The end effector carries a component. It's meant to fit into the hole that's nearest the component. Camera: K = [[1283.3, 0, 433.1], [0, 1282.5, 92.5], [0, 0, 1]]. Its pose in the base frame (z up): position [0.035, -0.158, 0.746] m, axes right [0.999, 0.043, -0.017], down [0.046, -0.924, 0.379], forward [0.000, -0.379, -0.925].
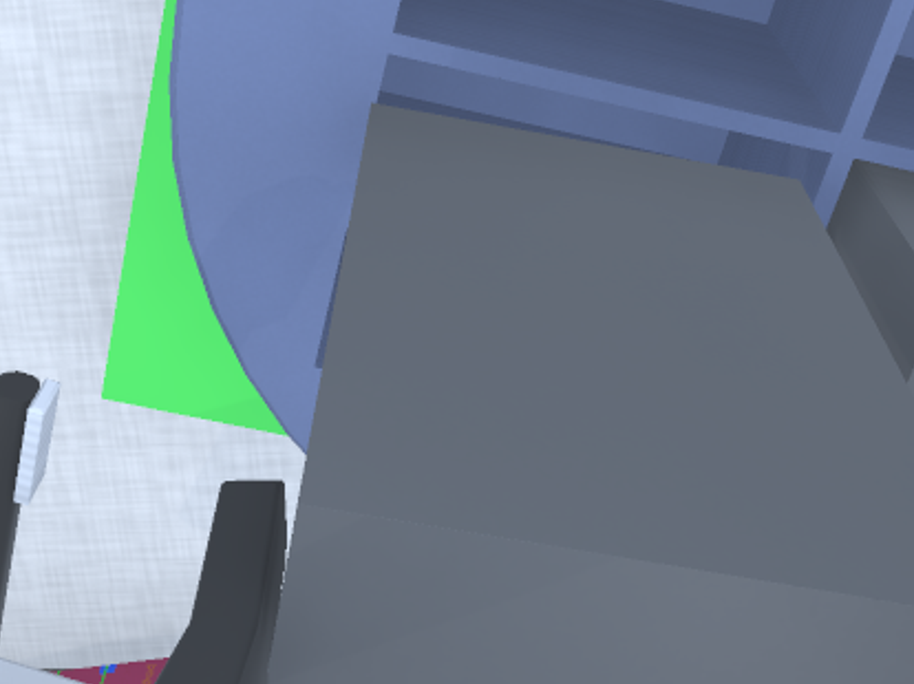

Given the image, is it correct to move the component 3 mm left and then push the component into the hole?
No. That move goes the wrong way. Turn the component 2.7° clockwise, as seen from its rear end. Shift the component 3 mm right. Then slide it straight in.

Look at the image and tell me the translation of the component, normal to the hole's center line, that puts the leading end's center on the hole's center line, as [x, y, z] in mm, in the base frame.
[3.2, 0.1, 0.0]

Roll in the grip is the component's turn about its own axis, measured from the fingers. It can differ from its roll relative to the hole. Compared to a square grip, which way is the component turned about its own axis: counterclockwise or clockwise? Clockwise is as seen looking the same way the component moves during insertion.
clockwise

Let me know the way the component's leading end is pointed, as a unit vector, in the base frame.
[0.01, 0.01, -1.00]
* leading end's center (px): (570, 204)
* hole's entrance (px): (589, 181)
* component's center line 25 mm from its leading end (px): (585, 301)
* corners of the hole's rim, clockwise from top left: (387, 53), (833, 153), (775, 300), (351, 209)
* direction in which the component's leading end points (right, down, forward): [0.03, -0.39, 0.92]
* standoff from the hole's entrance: 7 mm
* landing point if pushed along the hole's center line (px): (566, 181)
